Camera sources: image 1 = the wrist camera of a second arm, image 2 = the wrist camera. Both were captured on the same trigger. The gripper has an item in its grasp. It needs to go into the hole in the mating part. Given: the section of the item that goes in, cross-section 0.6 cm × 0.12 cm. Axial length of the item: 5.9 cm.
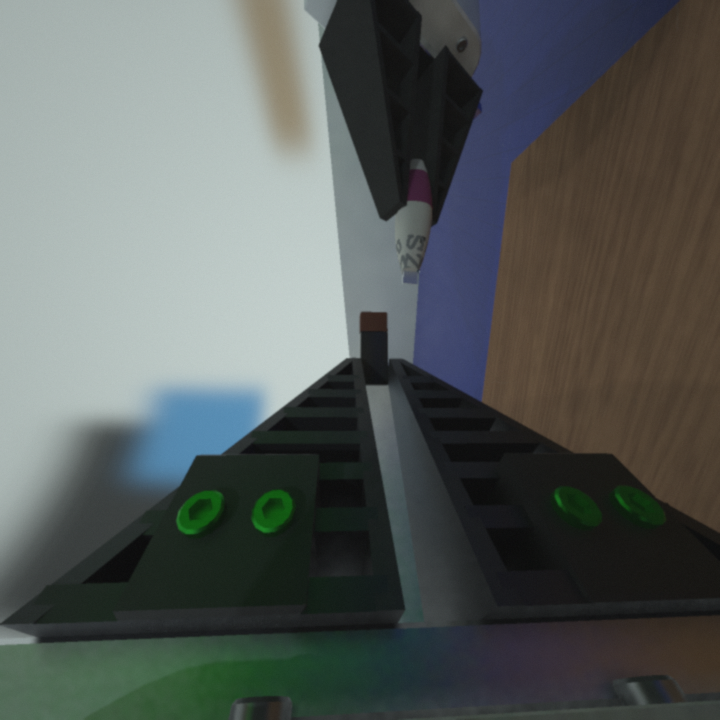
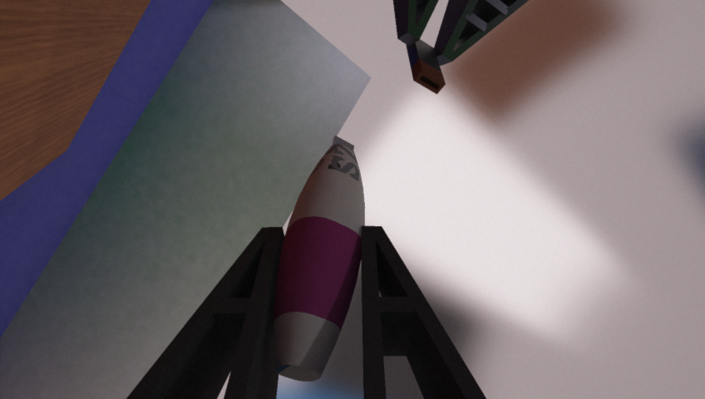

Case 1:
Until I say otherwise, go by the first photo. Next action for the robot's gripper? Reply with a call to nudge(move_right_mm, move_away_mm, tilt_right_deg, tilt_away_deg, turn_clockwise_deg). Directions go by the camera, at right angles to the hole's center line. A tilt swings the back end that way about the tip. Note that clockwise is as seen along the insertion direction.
nudge(-13.4, -21.3, -4, -4, -1)
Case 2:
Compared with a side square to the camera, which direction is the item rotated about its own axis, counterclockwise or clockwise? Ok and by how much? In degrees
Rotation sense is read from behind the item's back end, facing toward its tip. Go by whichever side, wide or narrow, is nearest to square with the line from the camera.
Can't tell exactly from this view: somewhere between 9 degrees clockwise and 23 degrees counterclockwise. A closer look or another angle would help.
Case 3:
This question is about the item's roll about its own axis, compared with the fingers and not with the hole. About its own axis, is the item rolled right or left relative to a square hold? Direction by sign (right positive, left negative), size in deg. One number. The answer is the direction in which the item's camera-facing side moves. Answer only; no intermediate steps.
-32
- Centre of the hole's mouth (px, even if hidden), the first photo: [373, 313]
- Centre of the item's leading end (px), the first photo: [409, 284]
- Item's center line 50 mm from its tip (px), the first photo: [415, 181]
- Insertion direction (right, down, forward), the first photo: [-0.01, 0.99, -0.14]
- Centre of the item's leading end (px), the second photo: [343, 141]
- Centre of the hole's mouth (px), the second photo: [429, 82]
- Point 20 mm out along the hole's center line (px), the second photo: [440, 123]
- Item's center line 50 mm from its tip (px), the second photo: [308, 320]
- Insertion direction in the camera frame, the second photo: [0.01, -0.72, 0.69]
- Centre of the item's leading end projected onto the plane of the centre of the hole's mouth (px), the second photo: [345, 102]
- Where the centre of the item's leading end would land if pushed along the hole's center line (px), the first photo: [410, 329]
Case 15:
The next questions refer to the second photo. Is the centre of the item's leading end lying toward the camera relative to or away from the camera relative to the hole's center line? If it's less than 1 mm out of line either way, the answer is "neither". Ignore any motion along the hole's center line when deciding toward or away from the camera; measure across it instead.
Away
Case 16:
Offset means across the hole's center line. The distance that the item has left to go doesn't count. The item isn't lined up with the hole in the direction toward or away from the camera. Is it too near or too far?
Too far
